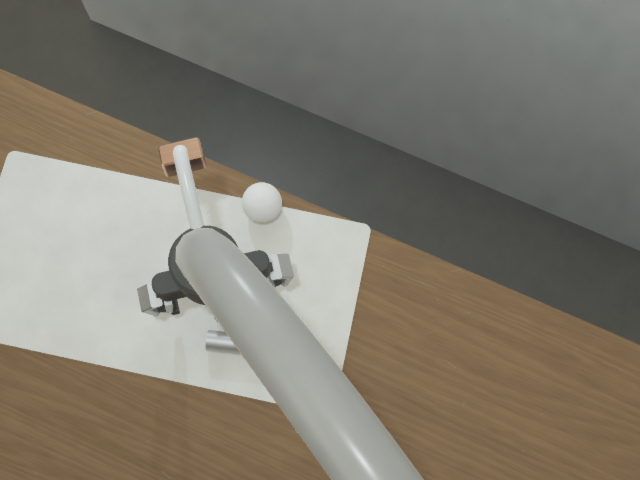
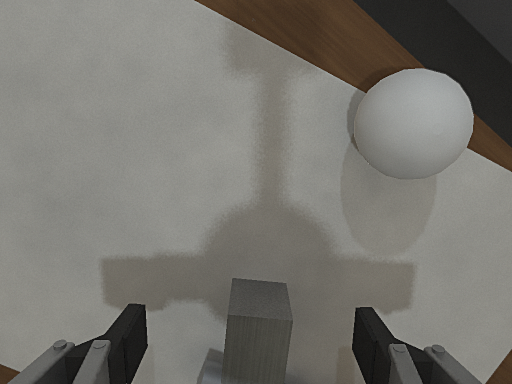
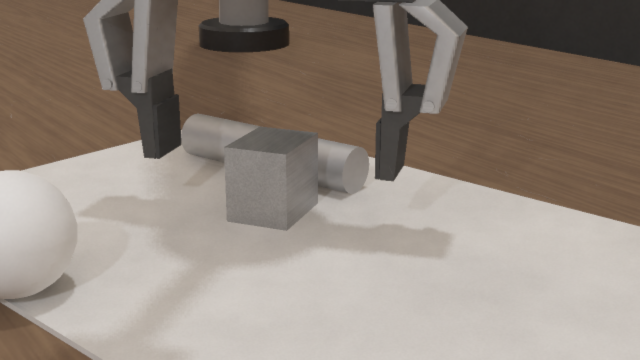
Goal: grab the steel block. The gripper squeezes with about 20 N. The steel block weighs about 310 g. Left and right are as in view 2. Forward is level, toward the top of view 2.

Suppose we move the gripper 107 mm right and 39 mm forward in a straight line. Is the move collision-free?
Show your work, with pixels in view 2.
Path of the gripper's tip: [250, 326] to [483, 251]
Height above the table: 28 mm to 28 mm
After 43 mm, a finger hits the steel block at [227, 328].
Answer: No.
